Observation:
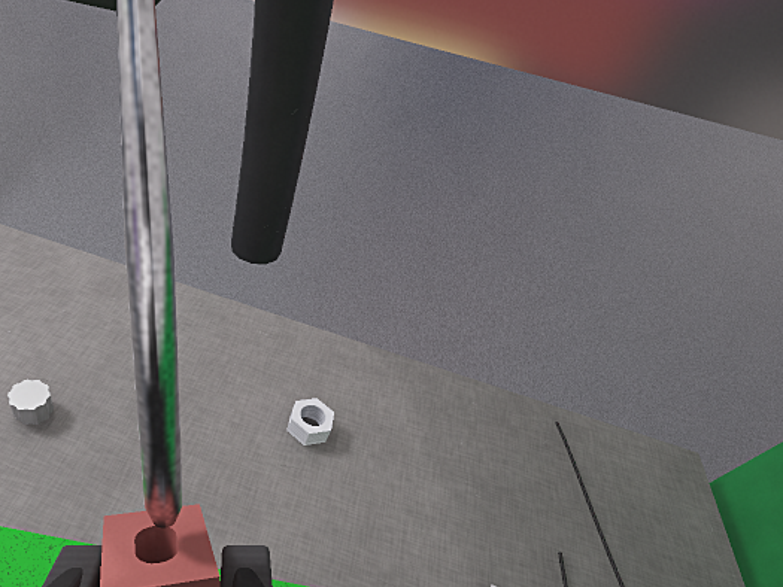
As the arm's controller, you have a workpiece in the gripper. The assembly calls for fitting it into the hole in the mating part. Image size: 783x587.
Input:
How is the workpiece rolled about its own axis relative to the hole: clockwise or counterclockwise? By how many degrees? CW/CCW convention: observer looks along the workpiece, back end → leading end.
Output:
1° counterclockwise

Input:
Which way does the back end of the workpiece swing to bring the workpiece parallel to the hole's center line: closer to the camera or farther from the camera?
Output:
Farther

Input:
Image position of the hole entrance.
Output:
(156, 543)

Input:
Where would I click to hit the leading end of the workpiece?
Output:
(163, 517)

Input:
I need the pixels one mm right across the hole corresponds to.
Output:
5.8

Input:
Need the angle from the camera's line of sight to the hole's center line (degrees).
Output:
55

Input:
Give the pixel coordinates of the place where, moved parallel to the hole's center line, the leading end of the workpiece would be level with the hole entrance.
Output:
(165, 542)

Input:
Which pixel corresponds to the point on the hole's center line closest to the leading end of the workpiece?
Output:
(154, 517)
